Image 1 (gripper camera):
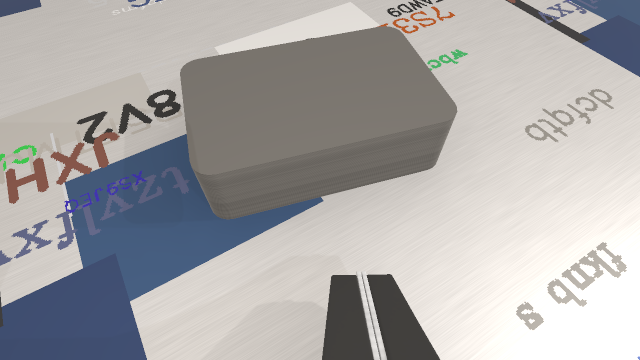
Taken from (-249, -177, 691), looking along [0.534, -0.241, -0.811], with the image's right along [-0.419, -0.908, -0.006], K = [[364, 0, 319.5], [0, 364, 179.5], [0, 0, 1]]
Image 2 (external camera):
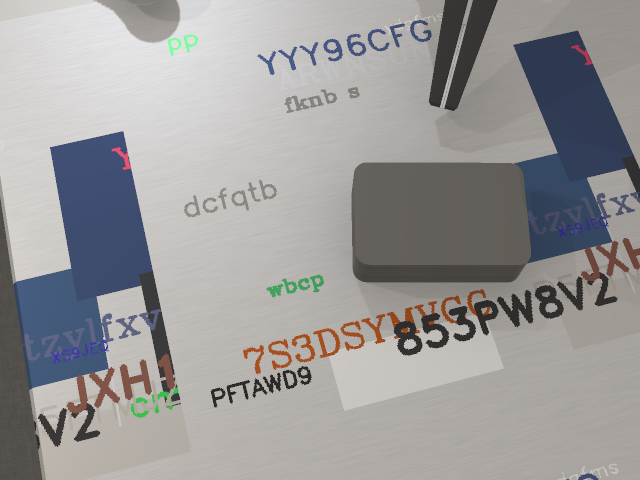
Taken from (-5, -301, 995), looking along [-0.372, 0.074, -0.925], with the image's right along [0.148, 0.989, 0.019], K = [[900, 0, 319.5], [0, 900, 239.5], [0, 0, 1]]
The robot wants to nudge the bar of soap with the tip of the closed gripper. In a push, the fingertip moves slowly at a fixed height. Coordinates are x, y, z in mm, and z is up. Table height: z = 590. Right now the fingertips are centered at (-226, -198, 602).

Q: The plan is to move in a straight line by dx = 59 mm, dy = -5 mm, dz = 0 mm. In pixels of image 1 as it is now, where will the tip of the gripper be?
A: (289, 128)

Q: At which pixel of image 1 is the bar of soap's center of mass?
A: (312, 114)

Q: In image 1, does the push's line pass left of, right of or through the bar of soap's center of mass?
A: Left of it

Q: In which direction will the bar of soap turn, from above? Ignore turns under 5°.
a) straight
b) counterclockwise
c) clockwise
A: c
